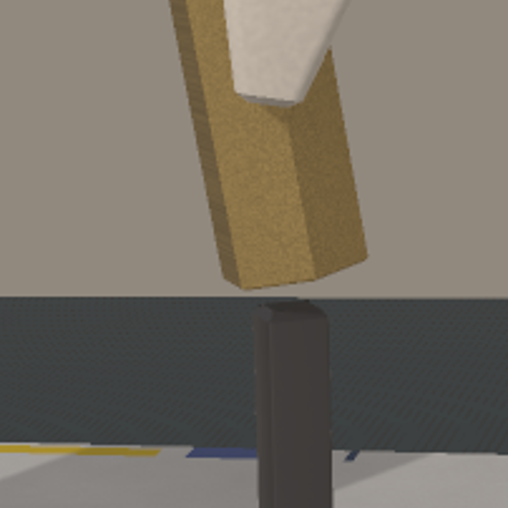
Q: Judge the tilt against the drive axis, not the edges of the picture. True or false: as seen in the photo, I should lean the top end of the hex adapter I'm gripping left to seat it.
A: False
